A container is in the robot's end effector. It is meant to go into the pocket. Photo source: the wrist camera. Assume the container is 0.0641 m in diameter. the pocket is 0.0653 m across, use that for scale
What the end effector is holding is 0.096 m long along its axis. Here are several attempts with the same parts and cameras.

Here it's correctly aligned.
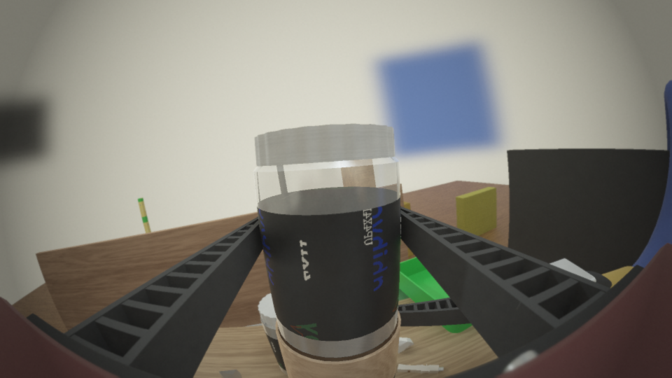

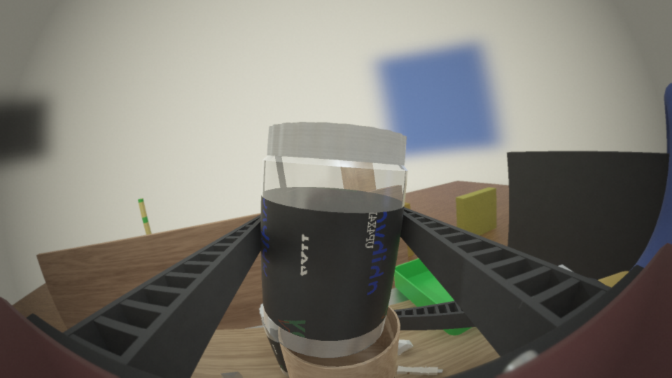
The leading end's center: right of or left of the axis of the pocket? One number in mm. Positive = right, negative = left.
-7.5
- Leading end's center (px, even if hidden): [324, 318]
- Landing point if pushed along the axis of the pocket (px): [325, 326]
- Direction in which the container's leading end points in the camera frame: [-0.07, 0.99, 0.12]

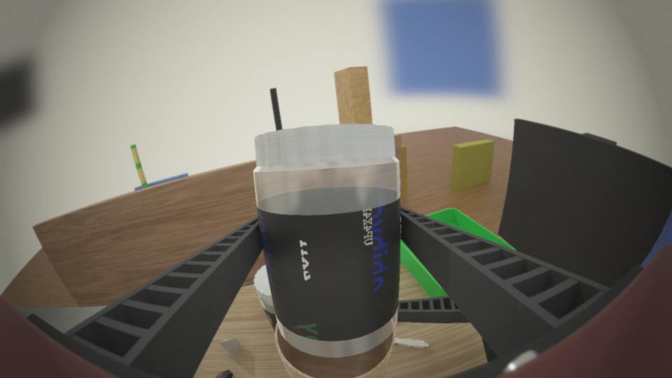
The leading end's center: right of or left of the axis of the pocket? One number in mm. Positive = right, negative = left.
1.8
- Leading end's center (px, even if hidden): [337, 317]
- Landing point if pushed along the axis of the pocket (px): [337, 326]
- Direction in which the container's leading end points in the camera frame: [0.06, 0.99, 0.14]

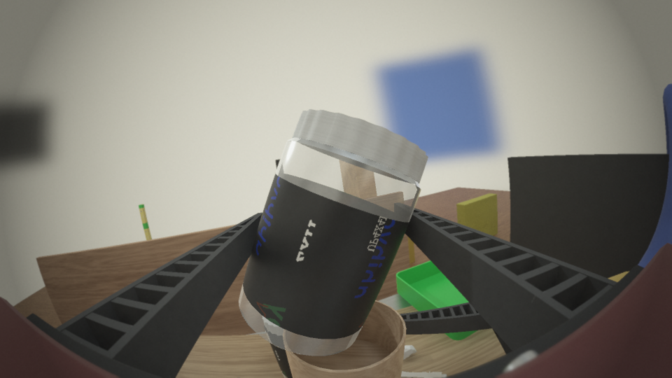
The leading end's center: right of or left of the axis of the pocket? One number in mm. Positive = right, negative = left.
-23.5
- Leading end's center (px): [298, 315]
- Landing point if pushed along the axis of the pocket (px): [301, 332]
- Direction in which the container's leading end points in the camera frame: [-0.34, 0.94, 0.06]

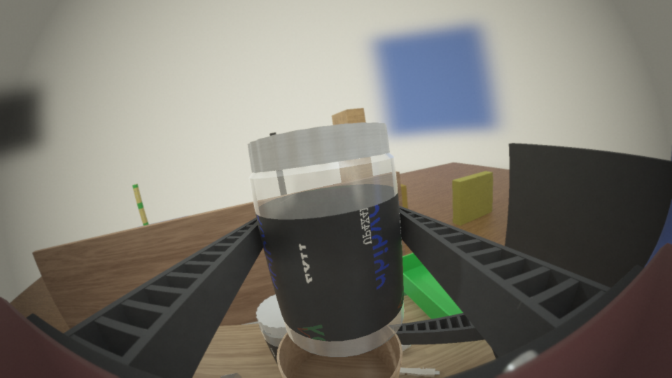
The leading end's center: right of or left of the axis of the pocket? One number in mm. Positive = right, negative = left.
4.2
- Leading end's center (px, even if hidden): [344, 316]
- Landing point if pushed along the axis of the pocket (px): [345, 333]
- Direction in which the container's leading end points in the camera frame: [0.14, 0.98, 0.15]

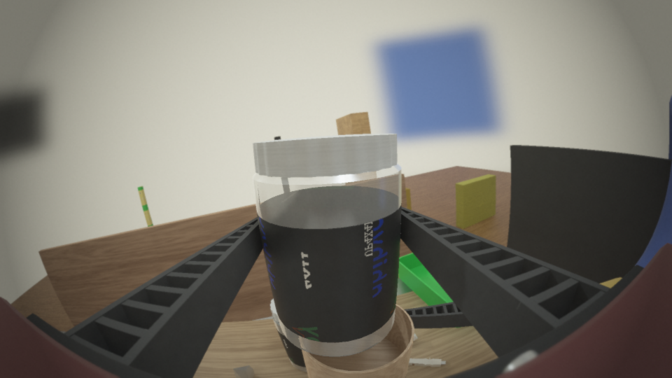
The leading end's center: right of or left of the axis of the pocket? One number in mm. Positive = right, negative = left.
-10.8
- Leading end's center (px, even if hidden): [337, 315]
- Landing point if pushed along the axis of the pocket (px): [338, 329]
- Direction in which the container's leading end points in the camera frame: [0.06, 0.97, 0.23]

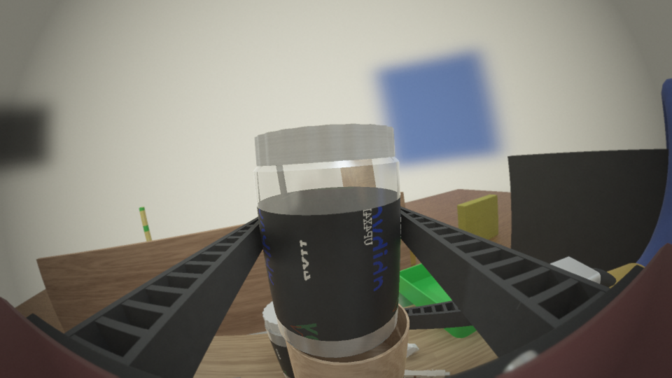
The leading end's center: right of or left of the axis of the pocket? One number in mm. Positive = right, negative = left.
-4.5
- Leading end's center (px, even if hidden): [337, 317]
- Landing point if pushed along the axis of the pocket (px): [337, 319]
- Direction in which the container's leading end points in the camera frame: [0.06, 0.99, 0.14]

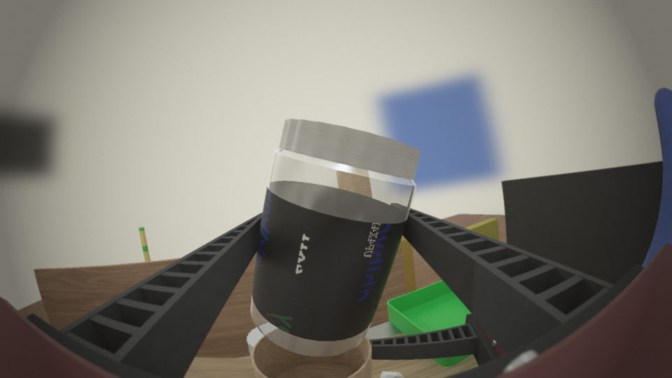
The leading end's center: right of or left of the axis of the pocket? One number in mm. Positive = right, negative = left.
1.8
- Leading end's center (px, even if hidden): [309, 315]
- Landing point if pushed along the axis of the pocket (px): [313, 345]
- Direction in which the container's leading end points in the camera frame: [-0.23, 0.96, 0.15]
